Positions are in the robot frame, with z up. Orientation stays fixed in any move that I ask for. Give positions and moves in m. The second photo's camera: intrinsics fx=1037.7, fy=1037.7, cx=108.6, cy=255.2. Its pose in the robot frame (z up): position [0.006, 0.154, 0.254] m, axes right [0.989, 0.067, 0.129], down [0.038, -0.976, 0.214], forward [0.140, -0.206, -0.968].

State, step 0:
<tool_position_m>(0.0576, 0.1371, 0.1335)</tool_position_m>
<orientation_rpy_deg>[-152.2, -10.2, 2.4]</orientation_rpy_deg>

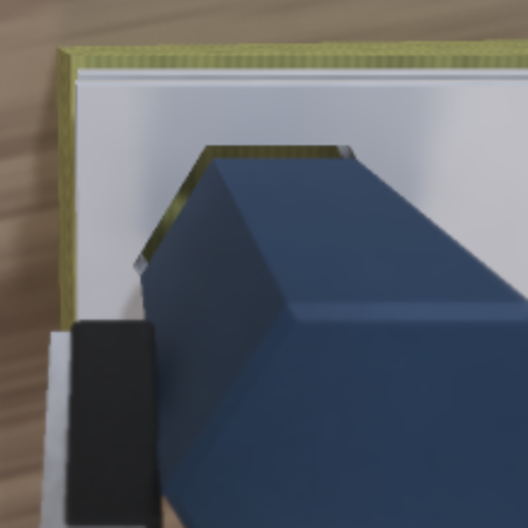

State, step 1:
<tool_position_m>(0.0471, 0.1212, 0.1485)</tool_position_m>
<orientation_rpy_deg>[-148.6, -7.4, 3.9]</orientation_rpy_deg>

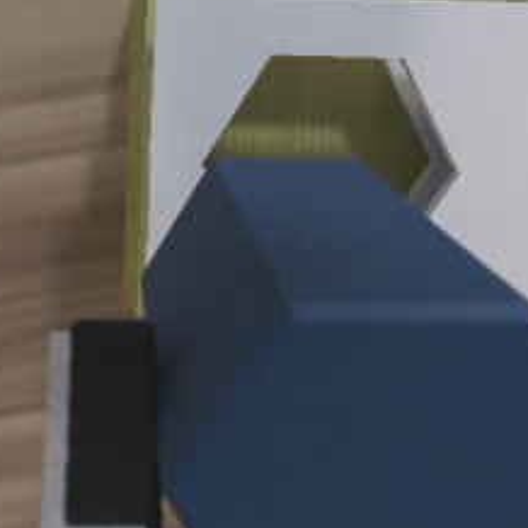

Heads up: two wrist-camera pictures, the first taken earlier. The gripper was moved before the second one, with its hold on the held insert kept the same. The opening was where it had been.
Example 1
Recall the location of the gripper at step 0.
(0.0576, 0.1371, 0.1335)
